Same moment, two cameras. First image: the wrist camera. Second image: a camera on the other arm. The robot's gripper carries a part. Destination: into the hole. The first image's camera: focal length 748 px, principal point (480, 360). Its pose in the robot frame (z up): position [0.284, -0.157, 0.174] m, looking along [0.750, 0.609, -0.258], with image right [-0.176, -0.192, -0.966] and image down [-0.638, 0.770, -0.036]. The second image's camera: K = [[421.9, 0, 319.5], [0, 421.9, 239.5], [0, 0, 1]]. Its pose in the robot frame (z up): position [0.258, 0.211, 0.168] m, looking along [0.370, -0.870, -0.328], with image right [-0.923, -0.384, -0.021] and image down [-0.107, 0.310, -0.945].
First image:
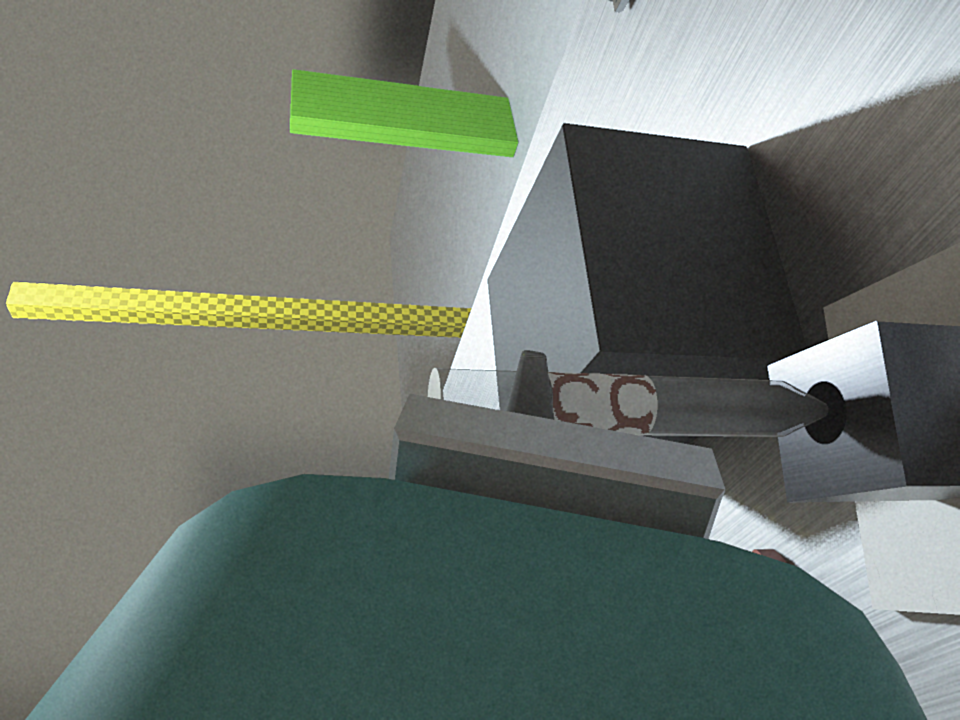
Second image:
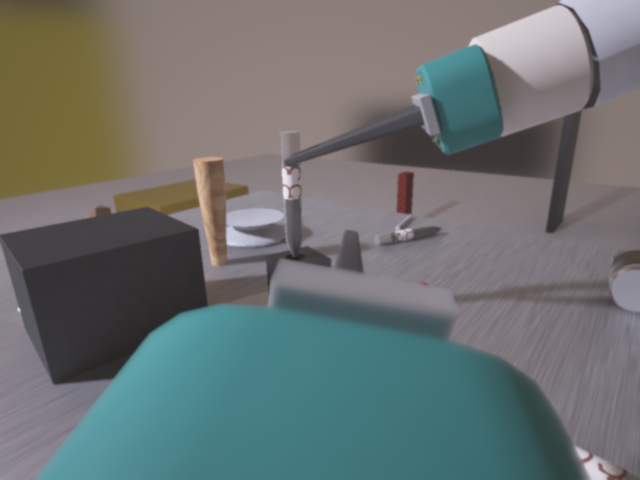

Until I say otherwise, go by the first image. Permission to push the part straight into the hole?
Yes. It's lined up and straight, so push it straight in.

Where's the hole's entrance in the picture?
(823, 412)

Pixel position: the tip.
(823, 409)

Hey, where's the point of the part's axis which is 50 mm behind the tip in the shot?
(626, 404)

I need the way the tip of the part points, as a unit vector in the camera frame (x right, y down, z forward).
[0.97, 0.04, 0.26]

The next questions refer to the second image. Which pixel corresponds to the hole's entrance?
(295, 256)

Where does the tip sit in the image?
(295, 256)

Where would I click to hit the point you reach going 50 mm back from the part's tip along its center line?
(292, 191)

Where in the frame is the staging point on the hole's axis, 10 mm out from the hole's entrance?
(294, 244)

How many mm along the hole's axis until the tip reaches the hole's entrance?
0 mm

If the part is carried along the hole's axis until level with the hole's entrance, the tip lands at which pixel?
(295, 256)

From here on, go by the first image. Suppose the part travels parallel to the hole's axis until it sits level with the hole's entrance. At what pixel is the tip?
(824, 409)
